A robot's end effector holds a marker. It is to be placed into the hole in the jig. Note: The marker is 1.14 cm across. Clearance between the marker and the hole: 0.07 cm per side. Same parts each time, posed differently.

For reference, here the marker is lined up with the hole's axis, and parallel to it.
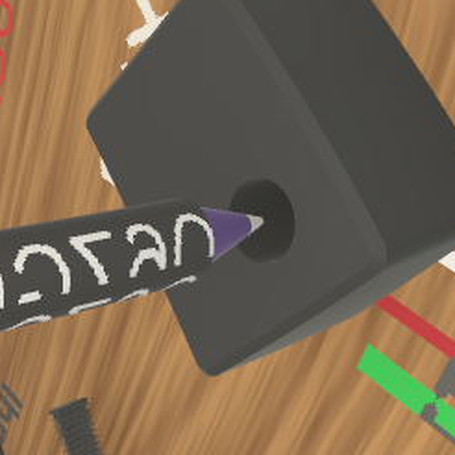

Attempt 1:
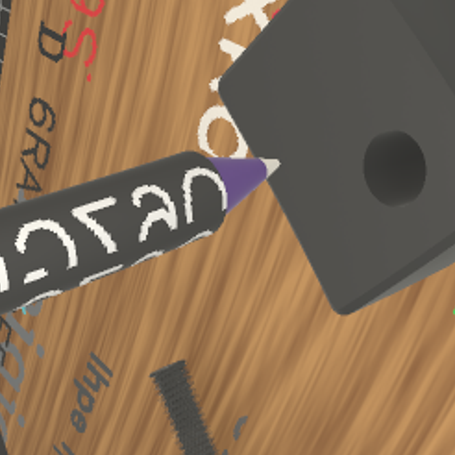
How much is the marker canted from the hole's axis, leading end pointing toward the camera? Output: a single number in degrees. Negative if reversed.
3.7
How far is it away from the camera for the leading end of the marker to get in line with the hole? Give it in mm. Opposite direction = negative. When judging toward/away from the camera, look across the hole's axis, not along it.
-2.0

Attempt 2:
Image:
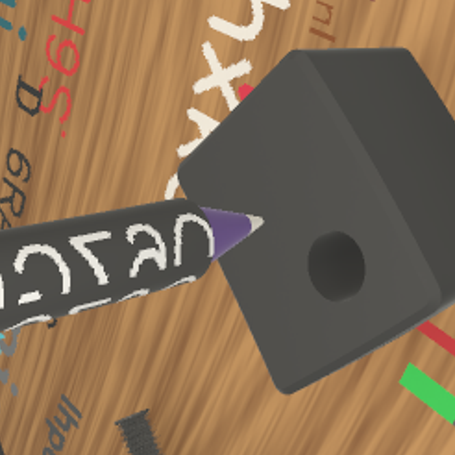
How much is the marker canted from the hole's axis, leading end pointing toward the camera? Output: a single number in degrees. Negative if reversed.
0.0
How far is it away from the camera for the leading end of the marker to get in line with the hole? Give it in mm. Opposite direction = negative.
8.5

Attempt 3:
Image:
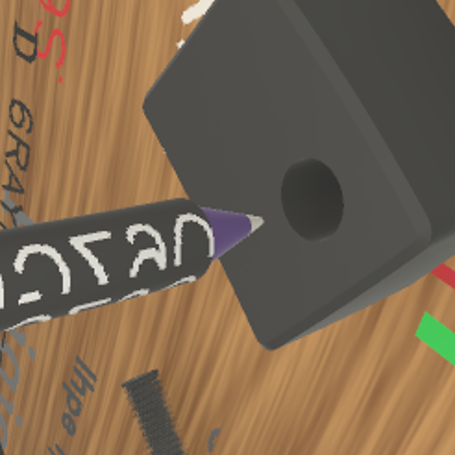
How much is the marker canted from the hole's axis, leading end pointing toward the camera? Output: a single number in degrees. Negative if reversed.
-5.7
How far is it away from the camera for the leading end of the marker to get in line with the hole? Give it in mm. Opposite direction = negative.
-2.7

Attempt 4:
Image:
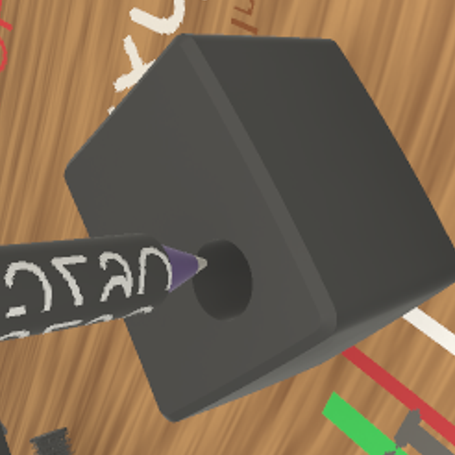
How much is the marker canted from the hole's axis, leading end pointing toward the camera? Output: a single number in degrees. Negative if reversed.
-10.6
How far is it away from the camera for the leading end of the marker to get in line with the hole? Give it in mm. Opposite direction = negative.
-2.6

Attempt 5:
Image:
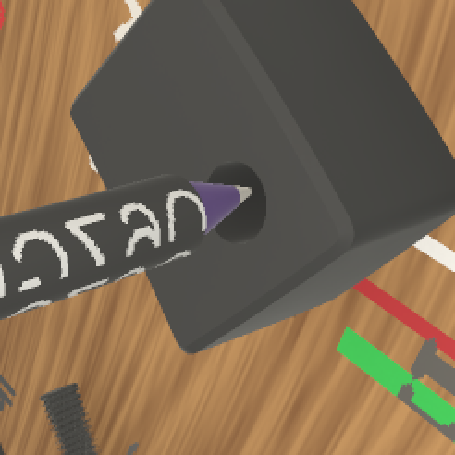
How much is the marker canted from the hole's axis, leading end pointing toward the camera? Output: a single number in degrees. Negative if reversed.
-1.2
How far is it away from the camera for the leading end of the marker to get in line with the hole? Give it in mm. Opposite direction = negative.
4.6

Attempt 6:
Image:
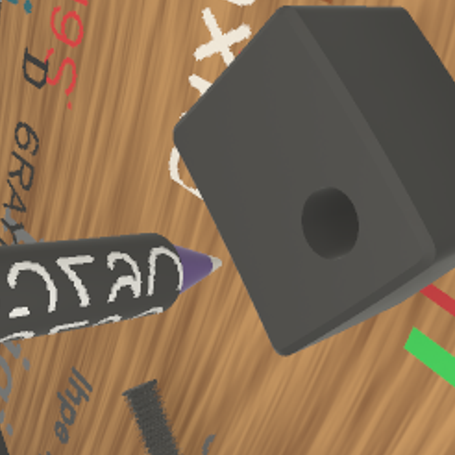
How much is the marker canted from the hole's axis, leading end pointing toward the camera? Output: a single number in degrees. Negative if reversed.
-10.2
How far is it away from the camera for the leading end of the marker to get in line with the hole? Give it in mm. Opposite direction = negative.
-2.0

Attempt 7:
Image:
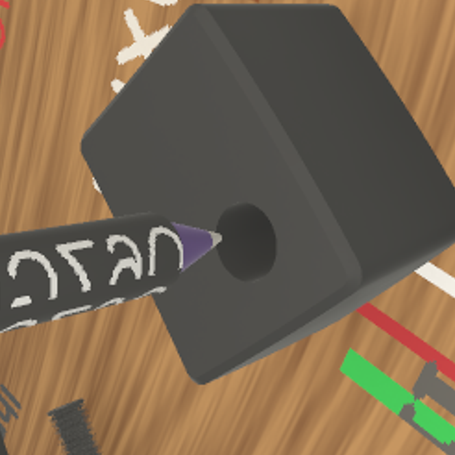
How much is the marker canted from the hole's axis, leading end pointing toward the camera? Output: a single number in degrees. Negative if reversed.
-6.9
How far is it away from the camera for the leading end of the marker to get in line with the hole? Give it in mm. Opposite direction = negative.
-0.3
